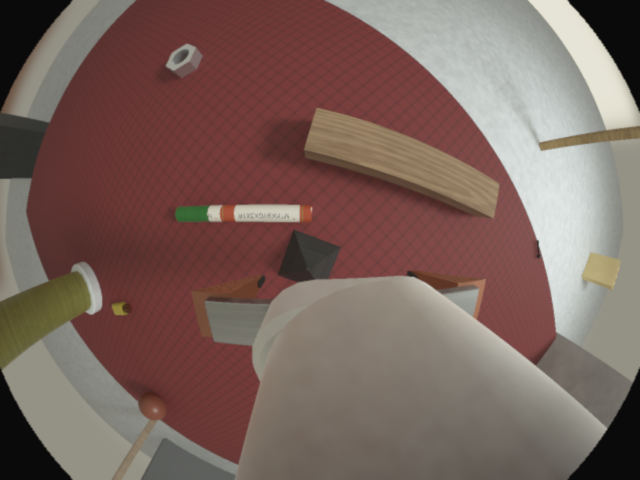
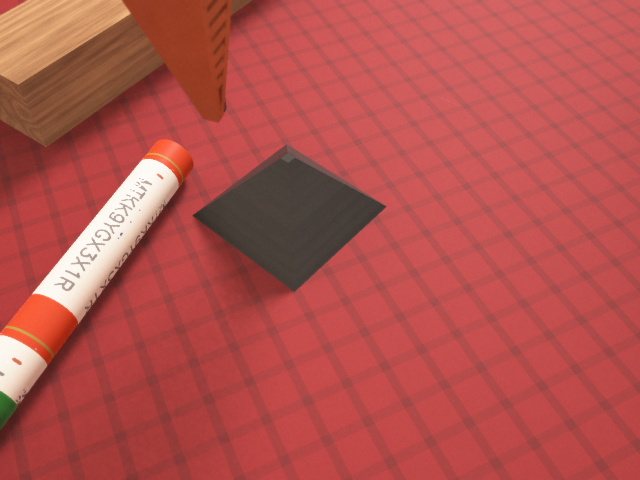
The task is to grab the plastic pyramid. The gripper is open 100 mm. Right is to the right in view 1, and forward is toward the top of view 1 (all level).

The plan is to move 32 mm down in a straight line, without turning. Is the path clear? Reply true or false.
true
